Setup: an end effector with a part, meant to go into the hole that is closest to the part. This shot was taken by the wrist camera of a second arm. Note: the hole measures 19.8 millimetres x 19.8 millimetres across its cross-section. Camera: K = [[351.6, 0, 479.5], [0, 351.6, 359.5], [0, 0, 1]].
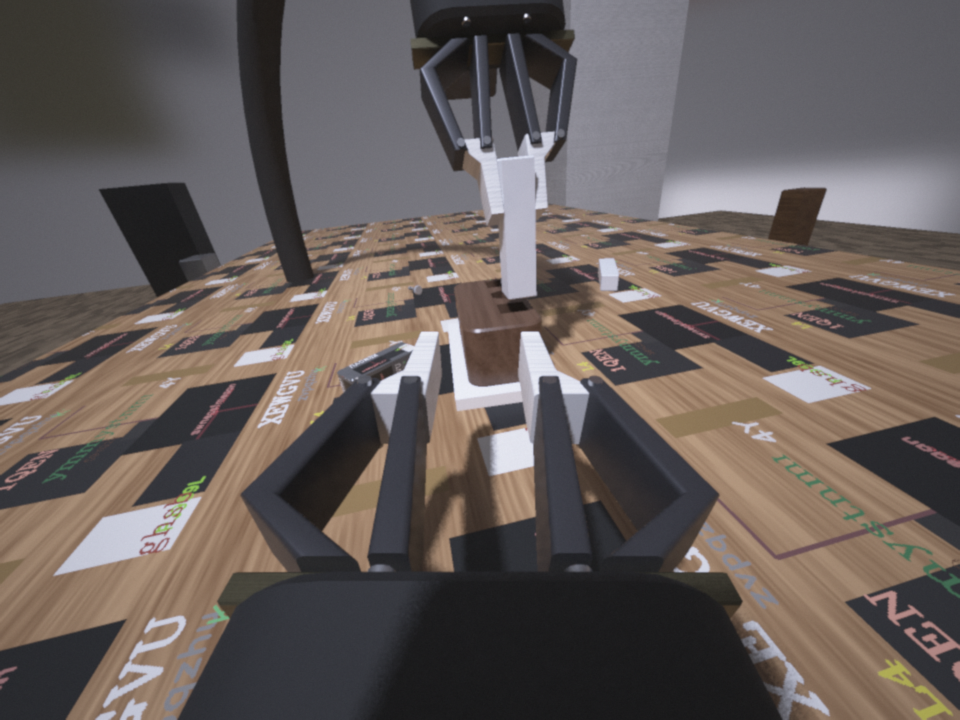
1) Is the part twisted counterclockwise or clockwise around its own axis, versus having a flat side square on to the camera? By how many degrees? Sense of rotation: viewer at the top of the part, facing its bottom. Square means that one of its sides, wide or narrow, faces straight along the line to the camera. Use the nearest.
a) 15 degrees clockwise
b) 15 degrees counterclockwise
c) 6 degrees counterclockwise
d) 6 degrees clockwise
b
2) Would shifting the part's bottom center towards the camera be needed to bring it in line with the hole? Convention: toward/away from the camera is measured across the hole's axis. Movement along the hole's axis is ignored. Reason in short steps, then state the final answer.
Bottom at (518, 294), hole at (512, 307)
Gap along the axis ≈ 10.6 mm
Pushed straight in, it lands at (519, 308)
Its miss has a component of 1.8 px towards the camera
Scale that way ≈ 0.49 px/mm
Offset = 1.8 / 0.49 = 3.7 mm
Answer: no
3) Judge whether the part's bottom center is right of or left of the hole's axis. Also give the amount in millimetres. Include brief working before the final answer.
Bottom at (518, 294), hole at (512, 307)
Gap along the axis ≈ 10.6 mm
Pushed straight in, it lands at (519, 308)
Its miss has a component of 7.2 px right
Scale that way ≈ 1.41 px/mm
Offset = 7.2 / 1.41 = 5.1 mm
Answer: right, 5.1 mm
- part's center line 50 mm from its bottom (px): (515, 217)
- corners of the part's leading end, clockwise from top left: (503, 292), (527, 289), (534, 296), (509, 299)
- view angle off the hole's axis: 70 degrees
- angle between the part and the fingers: 24 degrees
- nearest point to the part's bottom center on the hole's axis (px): (511, 293)
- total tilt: 0 degrees
